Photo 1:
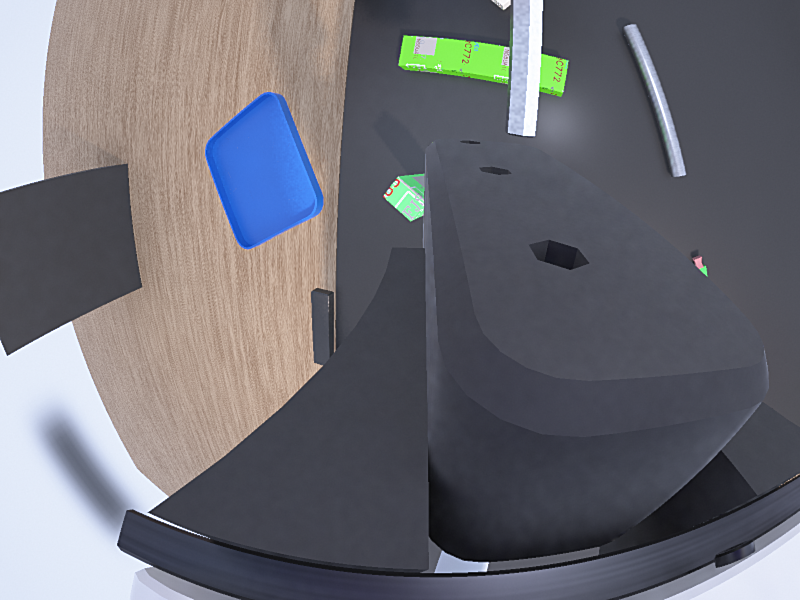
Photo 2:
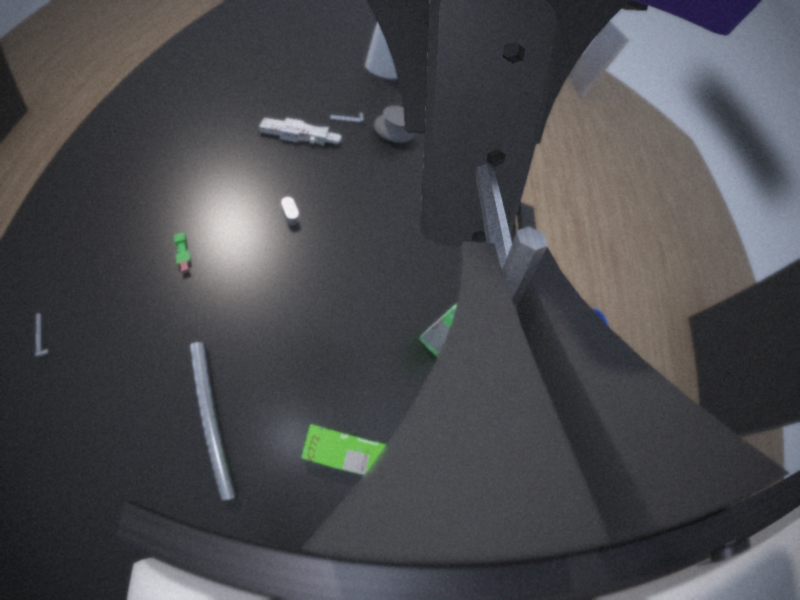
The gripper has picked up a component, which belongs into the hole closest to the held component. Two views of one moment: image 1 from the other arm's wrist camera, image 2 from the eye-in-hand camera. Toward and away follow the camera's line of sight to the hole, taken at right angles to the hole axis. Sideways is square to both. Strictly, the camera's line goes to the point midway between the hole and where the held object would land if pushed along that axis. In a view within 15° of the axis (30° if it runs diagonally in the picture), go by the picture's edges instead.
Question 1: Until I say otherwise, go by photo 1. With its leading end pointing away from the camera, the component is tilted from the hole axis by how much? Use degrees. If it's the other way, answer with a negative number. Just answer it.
0
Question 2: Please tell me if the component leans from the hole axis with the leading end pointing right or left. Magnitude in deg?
0 deg
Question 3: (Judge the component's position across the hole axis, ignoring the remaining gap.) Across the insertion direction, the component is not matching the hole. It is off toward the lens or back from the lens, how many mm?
Back from the lens, 2.1 mm.
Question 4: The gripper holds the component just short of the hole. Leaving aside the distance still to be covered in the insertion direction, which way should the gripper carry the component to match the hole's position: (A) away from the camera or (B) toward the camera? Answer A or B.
B
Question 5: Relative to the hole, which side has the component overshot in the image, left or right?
Right
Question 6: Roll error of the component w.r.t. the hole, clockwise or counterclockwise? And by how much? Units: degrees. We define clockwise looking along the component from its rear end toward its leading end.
3 deg clockwise
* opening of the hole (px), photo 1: [495, 170]
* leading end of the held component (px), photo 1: [519, 135]
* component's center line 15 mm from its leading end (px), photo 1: [524, 53]
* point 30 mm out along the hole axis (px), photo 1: [504, 6]
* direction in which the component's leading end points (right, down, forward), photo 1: [0.01, 0.82, 0.57]
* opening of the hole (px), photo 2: [496, 158]
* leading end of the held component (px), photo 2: [484, 172]
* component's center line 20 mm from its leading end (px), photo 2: [493, 216]
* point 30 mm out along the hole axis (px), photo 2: [512, 223]
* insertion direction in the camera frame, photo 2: [0.07, -0.80, 0.59]
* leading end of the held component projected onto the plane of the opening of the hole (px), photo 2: [481, 159]
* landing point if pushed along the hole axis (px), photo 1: [515, 171]
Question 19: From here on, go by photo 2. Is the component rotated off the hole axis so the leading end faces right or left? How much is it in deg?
1 deg left
